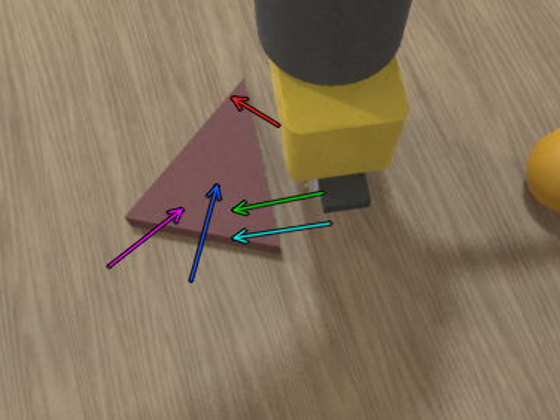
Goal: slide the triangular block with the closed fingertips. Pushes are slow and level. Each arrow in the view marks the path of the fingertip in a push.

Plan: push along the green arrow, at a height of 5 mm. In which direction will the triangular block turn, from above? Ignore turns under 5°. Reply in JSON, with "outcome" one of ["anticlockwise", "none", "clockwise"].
{"outcome": "clockwise"}

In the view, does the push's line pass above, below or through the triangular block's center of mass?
Below it

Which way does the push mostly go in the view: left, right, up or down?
left

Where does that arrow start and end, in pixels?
From [323, 192] to [234, 210]
